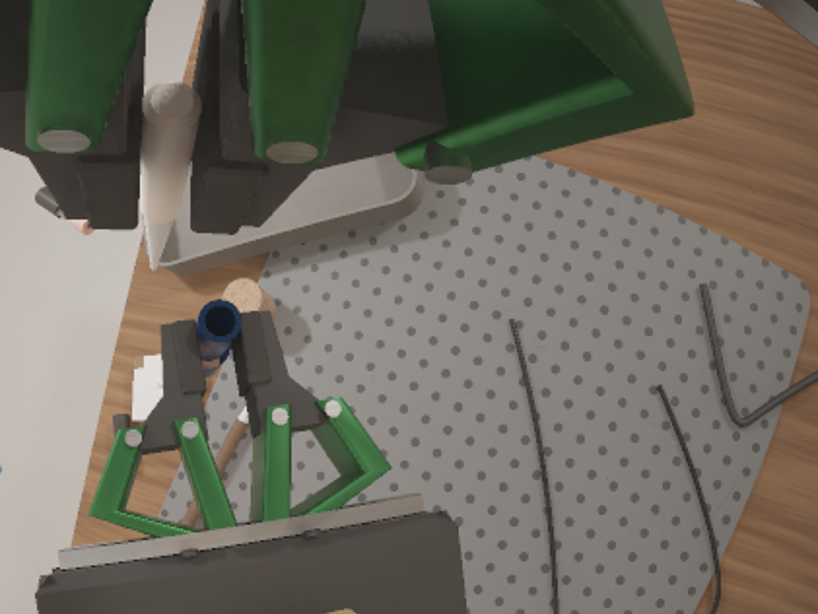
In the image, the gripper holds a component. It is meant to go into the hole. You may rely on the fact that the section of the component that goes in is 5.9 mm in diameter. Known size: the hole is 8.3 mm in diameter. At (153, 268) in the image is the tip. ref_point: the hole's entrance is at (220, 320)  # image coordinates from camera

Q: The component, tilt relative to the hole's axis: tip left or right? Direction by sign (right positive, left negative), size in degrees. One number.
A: -2
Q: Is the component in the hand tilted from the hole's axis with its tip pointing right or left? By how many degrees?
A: 2 degrees left
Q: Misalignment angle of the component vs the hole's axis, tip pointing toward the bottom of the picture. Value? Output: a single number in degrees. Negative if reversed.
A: 0
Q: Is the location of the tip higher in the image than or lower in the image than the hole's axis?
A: higher
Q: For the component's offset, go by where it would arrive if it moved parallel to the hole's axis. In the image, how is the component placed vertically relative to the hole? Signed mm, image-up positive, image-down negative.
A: +7.6 mm
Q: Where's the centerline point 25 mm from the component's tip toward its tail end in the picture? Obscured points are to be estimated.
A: (157, 234)
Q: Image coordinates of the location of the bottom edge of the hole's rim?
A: (220, 336)
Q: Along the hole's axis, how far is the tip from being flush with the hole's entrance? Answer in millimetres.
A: Hard to tell from nearly end-on: probably 16 to 34 mm. A side view would settle it.
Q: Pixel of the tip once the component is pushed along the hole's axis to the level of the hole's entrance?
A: (154, 292)
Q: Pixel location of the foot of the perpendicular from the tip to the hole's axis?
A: (230, 301)
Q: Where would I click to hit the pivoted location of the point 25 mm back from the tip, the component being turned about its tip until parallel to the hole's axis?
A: (152, 234)
